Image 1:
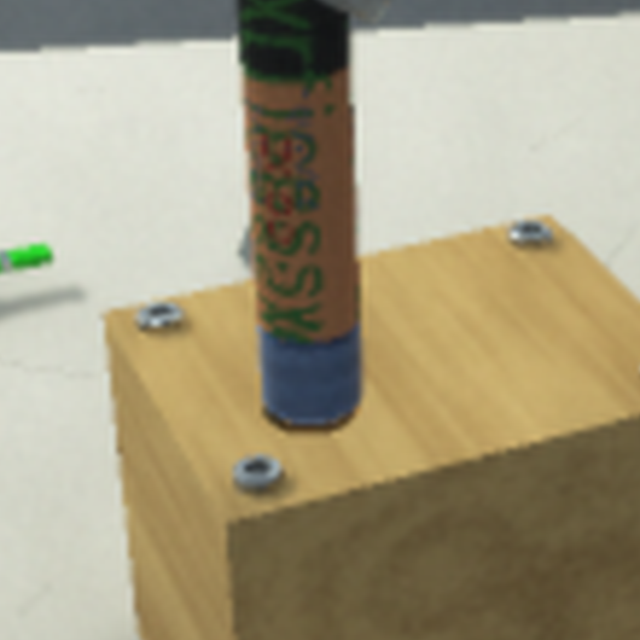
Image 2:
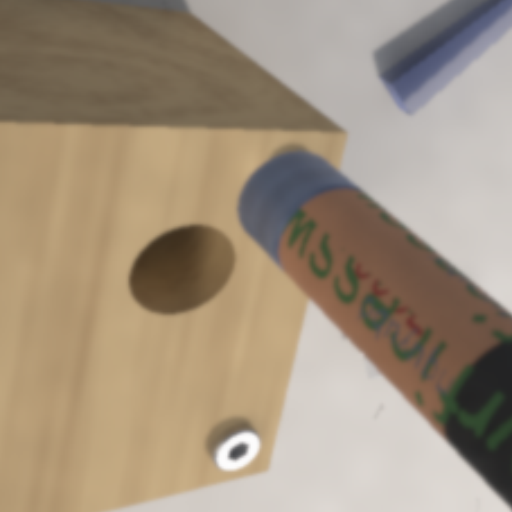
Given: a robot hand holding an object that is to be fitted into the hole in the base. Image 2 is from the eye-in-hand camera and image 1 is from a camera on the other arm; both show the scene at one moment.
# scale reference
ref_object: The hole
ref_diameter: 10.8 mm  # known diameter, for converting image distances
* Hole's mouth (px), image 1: [311, 407]
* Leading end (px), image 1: [313, 402]
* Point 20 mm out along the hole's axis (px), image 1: [303, 248]
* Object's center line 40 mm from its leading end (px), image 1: [294, 39]
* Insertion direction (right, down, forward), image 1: [0.01, 0.87, 0.49]
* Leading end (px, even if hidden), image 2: [285, 194]
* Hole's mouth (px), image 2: [184, 269]
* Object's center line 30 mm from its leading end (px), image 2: [445, 342]
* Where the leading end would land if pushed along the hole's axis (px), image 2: [246, 158]
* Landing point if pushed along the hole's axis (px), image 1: [317, 478]
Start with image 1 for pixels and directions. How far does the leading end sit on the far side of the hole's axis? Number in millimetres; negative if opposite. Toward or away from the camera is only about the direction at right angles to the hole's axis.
-13.7
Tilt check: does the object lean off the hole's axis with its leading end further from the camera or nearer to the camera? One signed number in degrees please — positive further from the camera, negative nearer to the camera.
0
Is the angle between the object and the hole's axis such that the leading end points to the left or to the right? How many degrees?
0 deg
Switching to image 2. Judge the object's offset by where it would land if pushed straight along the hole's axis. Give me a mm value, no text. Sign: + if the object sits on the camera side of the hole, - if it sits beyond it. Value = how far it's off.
6.4
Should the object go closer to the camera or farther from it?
Farther
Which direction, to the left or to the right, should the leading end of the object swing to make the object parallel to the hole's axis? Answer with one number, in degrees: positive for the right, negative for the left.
0
